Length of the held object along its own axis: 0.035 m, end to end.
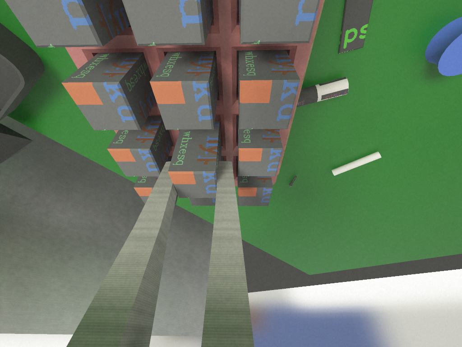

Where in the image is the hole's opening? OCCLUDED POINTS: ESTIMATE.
[202, 134]
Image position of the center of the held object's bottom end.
[203, 135]
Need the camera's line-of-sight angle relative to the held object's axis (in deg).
40 degrees
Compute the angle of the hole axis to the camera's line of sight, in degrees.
39 degrees
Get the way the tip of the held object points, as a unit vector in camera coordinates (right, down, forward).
[0.01, -0.77, 0.64]
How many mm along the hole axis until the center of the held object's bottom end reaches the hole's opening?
0 mm
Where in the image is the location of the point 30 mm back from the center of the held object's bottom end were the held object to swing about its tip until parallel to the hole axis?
[196, 177]
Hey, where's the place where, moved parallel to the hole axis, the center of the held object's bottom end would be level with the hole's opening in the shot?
[203, 135]
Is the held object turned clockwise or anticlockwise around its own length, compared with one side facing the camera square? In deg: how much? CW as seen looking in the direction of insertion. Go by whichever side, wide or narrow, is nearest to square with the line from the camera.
Anticlockwise, 14 degrees
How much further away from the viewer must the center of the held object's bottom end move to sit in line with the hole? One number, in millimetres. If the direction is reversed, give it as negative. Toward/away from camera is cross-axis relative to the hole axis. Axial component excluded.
-1
